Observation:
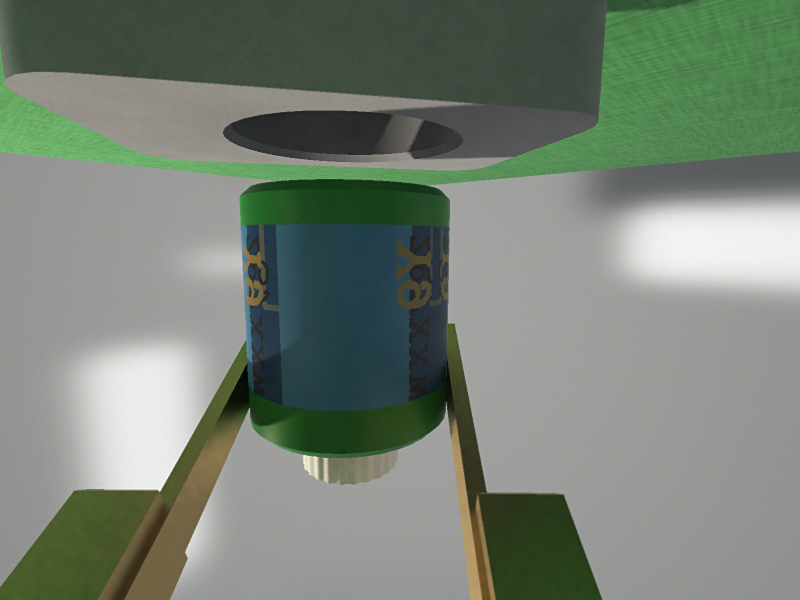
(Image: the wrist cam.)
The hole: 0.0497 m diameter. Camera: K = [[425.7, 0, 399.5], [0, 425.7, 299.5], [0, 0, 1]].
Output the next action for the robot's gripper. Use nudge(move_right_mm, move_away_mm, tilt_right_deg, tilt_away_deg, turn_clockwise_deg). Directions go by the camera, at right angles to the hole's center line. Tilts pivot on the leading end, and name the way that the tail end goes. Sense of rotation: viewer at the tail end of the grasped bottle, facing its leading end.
nudge(0.0, 0.1, 0, 1, 0)
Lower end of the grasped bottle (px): [347, 191]
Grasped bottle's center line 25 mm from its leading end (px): [349, 297]
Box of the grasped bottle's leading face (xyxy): [248, 179, 441, 200]
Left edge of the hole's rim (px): [235, 139]
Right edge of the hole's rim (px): [451, 146]
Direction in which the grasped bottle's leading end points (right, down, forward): [0.00, -0.99, -0.14]
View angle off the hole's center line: 78.7 deg
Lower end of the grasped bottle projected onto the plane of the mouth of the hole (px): [347, 143]
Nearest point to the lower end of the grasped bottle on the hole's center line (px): [347, 191]
